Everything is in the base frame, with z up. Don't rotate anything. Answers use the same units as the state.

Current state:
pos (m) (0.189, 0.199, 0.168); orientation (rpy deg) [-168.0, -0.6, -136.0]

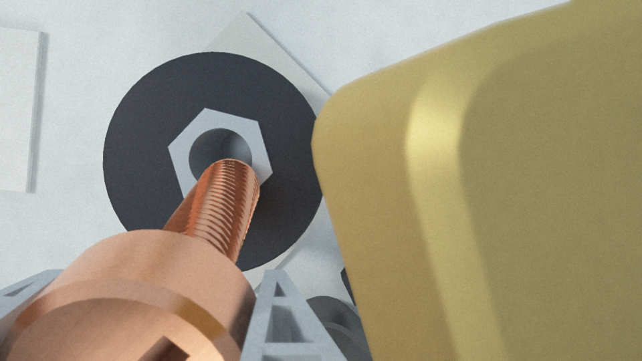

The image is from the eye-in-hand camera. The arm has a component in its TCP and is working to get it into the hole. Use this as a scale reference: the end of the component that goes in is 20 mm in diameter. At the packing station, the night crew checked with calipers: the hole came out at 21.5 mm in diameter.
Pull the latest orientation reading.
[-168.0, -0.6, -136.0]
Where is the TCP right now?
(0.189, 0.199, 0.168)
